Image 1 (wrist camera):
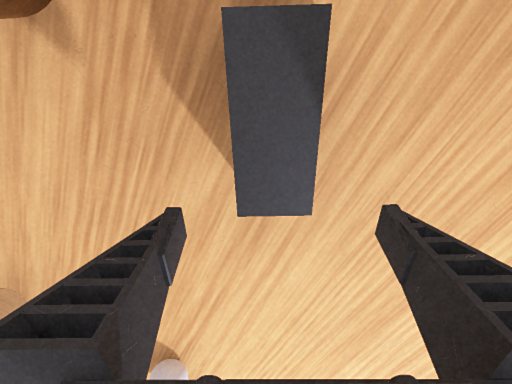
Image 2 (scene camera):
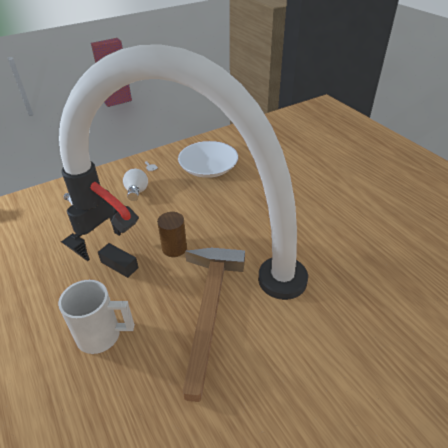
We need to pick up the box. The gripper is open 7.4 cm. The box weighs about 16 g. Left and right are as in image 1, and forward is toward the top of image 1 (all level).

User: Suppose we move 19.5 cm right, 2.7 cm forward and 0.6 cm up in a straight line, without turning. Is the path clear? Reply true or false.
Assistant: true
